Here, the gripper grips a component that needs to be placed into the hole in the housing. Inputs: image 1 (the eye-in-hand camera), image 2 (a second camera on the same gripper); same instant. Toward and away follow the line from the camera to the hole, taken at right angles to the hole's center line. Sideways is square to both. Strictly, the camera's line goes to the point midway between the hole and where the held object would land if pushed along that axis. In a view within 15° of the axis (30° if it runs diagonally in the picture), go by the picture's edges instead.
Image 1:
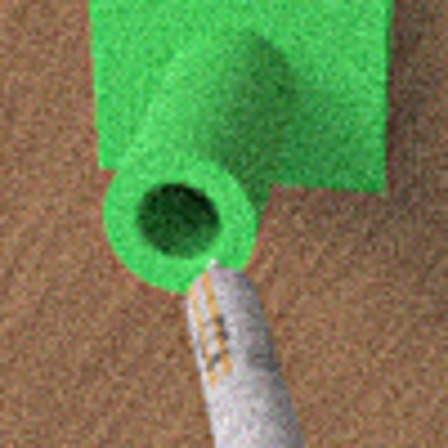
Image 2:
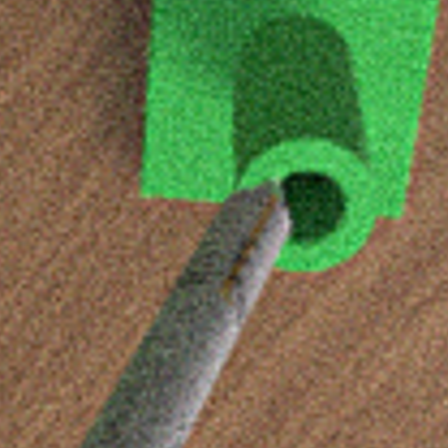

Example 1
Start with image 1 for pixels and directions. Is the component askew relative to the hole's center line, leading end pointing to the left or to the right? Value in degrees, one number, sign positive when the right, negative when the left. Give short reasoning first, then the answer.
Leading end at (214, 263)
50 mm back along its center line: (253, 417)
If it were straight, that would be at (156, 429)
The difference has a component of 85.9 px to the right
At about 7.79 px/mm, that's 85.9 / 7.79 = 11.0 mm
Its tail end leans asin(11.0 / 50) = 13° that way, so its leading end points to the left
Final answer: -13

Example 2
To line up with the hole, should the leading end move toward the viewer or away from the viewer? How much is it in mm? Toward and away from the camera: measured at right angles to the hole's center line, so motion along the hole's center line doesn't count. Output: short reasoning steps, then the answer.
Image 1: leading end at (214, 263), hole at (179, 223)
Image 2: leading end at (276, 179), hole at (305, 207)
Let g be the gap along the axis, d the offset away from image 1's camera, and s the offset to the right in image 1
s ≈ 6.8 mm
In image 1 it looks 3.4 mm out along the axis: 0.45 g + 0.89 d - 0.02 s = 3.4
In image 2 it looks -4.7 mm out along the axis: 0.43 g - 0.77 d - 0.47 s = -4.7
Solving: g = 1.9 mm, d = 3.0 mm
Final answer: Toward, 3.0 mm

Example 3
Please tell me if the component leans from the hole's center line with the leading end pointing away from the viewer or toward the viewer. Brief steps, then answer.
Leading end at (214, 263)
50 mm back along its center line: (253, 417)
If it were straight, that would be at (156, 429)
The difference has a component of 39.2 px toward the viewer
At about 6.45 px/mm, that's 39.2 / 6.45 = 6.1 mm
Its tail end leans asin(6.1 / 50) = 7° that way, so its leading end points away from the viewer
Final answer: Away

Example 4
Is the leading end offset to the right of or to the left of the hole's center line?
Right

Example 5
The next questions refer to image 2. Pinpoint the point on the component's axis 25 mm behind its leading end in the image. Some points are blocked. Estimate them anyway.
(237, 251)

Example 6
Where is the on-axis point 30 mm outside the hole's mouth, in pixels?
(313, 296)

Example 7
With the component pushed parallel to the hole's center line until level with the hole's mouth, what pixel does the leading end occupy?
(276, 174)

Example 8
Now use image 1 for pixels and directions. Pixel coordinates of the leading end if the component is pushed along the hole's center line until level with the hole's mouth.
(215, 257)
